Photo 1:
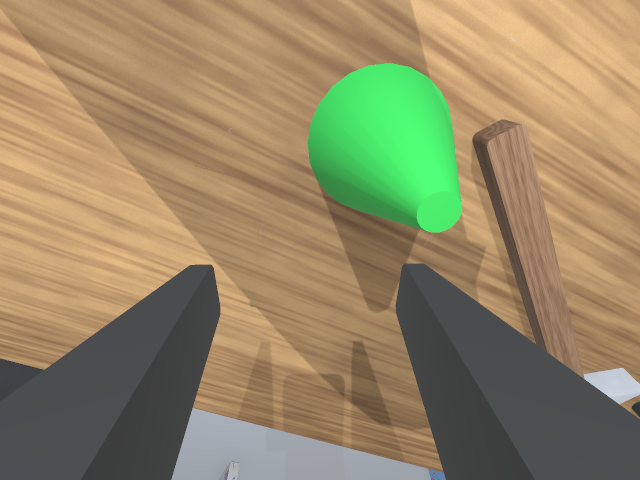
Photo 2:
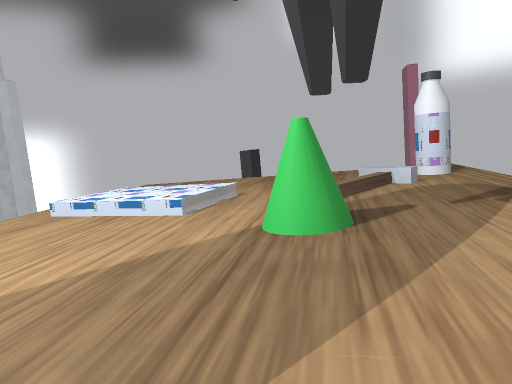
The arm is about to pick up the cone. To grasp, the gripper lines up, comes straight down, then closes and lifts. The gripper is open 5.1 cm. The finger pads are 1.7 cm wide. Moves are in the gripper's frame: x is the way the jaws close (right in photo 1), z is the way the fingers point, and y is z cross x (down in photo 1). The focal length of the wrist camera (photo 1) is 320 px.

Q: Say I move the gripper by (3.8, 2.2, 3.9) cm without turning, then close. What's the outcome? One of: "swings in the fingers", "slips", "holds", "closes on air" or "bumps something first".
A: closes on air
